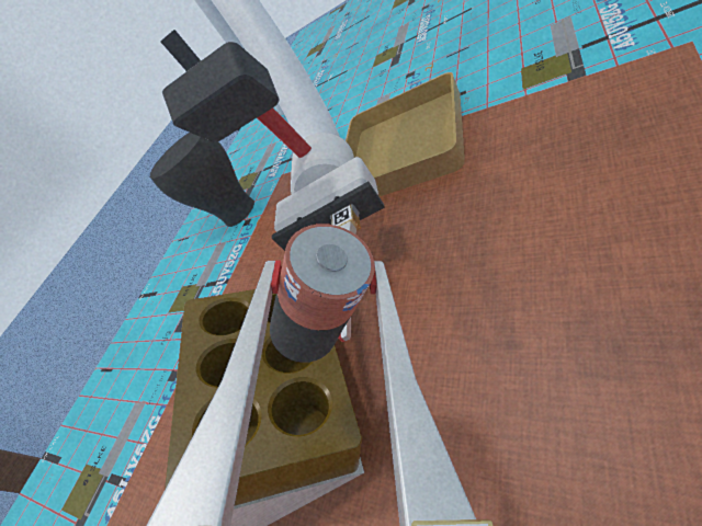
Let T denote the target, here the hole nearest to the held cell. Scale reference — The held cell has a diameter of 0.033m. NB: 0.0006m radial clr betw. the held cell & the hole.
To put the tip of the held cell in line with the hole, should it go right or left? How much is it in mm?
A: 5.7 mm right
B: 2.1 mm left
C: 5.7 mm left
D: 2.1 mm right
C
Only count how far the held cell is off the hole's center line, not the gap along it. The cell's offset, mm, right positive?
5.7 mm
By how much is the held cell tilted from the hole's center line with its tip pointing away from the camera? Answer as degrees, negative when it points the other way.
17.1
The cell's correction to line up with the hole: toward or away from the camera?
Toward
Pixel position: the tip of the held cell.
x=304, y=329
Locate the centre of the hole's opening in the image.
x=300, y=404
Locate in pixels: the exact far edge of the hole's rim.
x=298, y=380
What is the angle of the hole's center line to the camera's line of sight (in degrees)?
29.9
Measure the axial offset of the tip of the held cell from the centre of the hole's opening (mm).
65.9
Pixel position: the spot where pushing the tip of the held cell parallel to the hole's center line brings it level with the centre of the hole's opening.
x=309, y=401
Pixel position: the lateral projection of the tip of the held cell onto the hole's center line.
x=292, y=333
